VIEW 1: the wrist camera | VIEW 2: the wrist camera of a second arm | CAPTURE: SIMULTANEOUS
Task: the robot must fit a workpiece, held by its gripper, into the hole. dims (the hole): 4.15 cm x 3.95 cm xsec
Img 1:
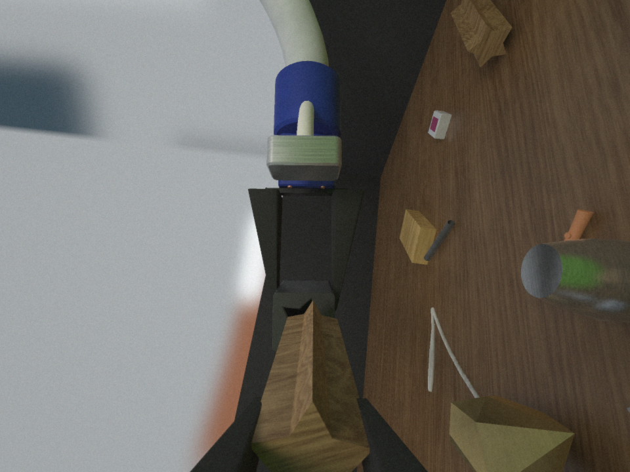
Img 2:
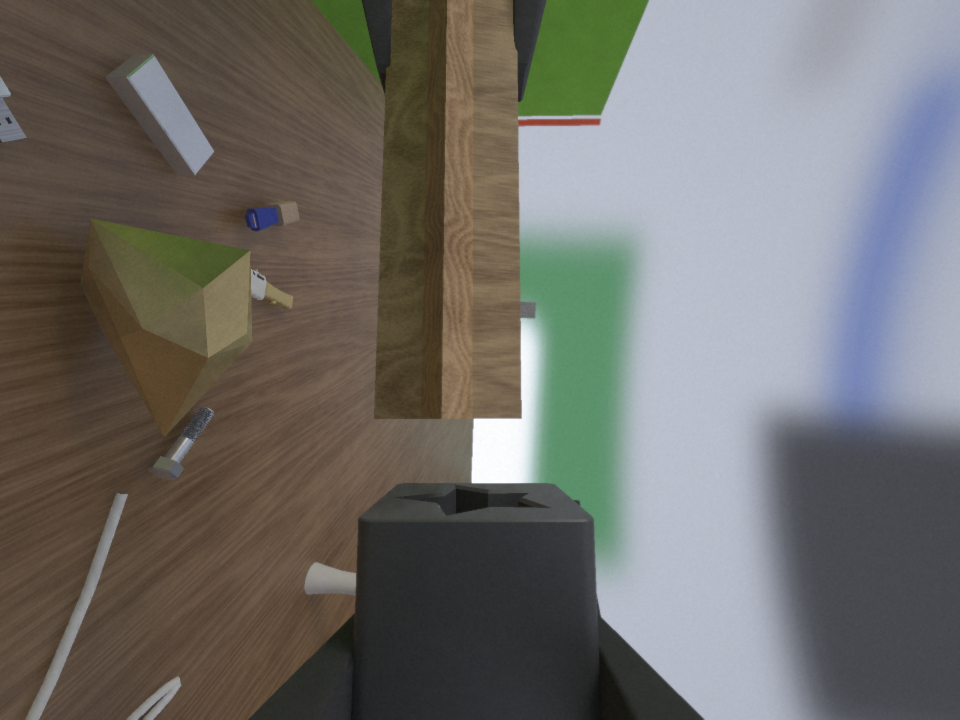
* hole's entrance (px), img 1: [303, 322]
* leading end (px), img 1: [312, 326]
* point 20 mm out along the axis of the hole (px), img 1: [302, 330]
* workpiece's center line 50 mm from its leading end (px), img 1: [311, 353]
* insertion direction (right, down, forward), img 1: [0.00, -0.01, 1.00]
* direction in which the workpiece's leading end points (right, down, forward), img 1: [0.00, -0.01, 1.00]
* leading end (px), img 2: [449, 418]
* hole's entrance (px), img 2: [476, 497]
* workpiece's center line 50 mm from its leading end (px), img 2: [451, 249]
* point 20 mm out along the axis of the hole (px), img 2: [476, 426]
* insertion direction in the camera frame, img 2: [0.00, 0.99, -0.13]
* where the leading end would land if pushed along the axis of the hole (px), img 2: [449, 500]
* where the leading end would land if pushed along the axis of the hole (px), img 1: [312, 317]
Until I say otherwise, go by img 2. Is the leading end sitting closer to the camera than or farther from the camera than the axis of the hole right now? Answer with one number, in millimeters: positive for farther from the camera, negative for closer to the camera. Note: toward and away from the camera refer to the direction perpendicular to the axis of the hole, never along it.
-4.2
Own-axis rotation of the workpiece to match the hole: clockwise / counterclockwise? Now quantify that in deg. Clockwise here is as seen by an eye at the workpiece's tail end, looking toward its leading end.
clockwise, 16.4°
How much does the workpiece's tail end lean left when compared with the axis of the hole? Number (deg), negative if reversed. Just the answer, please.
-0.1
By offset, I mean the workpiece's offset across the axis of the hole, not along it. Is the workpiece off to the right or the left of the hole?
It's off to the left.
